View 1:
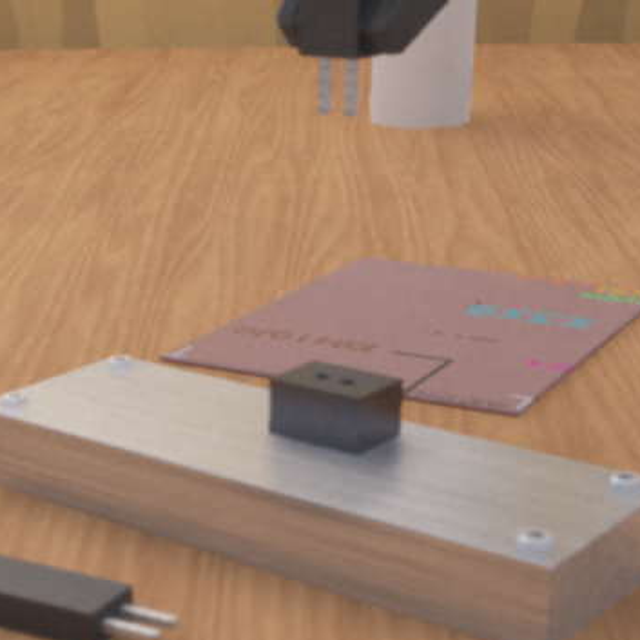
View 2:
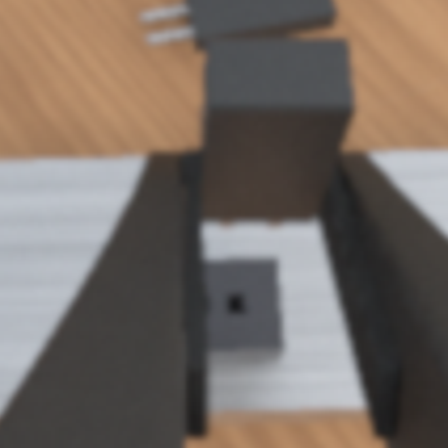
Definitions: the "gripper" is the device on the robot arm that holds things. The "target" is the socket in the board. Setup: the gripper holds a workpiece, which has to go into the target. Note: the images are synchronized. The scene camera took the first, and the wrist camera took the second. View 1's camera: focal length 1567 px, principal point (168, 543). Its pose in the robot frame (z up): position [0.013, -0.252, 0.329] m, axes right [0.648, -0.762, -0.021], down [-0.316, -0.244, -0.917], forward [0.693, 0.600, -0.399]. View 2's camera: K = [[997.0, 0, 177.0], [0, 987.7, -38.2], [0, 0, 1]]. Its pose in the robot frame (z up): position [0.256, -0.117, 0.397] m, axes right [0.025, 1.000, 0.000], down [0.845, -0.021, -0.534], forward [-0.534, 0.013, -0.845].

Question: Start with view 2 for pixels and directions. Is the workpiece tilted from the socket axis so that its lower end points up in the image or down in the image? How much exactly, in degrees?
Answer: 0.0°

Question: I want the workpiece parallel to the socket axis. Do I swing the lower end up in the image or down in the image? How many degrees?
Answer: 0.0°

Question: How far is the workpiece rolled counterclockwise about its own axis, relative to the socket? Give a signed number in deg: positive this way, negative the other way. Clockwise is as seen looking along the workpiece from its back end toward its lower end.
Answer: -1.4

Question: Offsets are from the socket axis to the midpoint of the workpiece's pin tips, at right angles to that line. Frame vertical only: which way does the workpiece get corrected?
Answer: Toward the top

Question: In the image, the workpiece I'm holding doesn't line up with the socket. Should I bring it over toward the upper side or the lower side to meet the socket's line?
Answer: upper

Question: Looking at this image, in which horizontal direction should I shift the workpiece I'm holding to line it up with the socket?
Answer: To the left.

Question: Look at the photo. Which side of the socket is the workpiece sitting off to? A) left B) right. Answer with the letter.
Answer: B
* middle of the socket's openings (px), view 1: (335, 378)
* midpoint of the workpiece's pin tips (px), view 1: (337, 115)
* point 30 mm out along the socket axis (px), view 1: (339, 197)
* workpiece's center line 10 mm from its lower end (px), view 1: (339, 48)
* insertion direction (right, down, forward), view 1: [0.02, 0.92, 0.40]
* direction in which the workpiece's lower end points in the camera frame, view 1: [0.02, 0.92, 0.40]
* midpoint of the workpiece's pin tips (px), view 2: (249, 222)
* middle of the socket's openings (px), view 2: (218, 303)
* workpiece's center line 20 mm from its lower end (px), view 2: (263, 153)
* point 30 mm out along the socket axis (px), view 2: (227, 243)
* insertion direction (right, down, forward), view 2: [0.00, 0.53, 0.85]
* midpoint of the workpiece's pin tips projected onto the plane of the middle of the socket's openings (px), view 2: (231, 314)
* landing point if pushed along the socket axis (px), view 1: (332, 374)
